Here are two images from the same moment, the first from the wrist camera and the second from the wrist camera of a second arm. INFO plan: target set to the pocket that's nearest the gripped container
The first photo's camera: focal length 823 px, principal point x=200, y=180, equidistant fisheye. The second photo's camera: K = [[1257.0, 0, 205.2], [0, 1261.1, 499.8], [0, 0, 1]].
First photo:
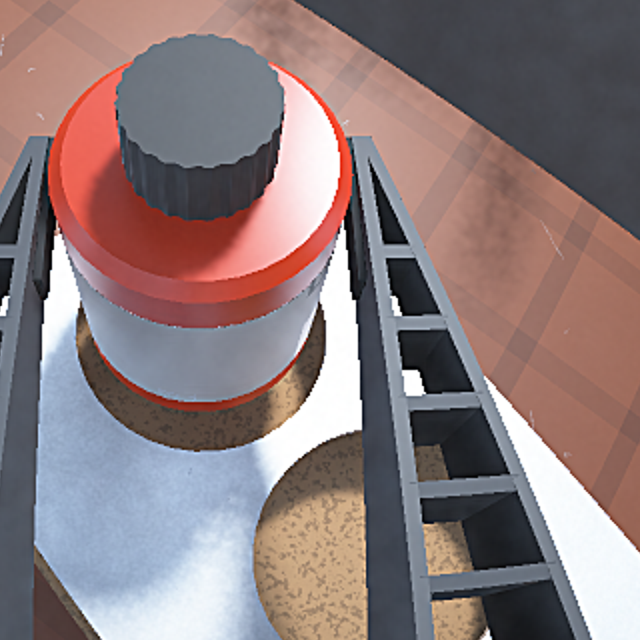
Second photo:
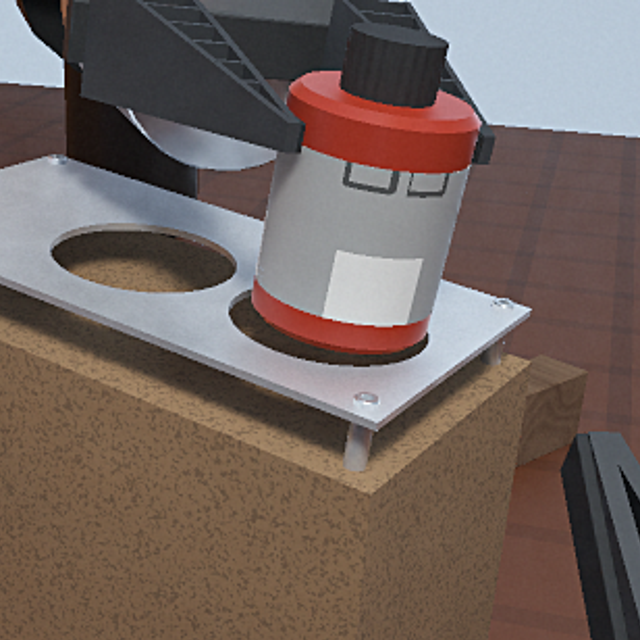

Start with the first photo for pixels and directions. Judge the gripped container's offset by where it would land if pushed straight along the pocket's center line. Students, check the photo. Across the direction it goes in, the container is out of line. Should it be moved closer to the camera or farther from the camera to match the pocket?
Closer
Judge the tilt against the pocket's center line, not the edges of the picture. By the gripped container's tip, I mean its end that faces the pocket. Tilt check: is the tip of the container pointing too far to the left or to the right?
right
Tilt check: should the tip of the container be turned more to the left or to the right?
left
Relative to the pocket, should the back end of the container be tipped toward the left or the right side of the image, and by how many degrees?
Toward the right side, 3 degrees
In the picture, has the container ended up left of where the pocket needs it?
Yes
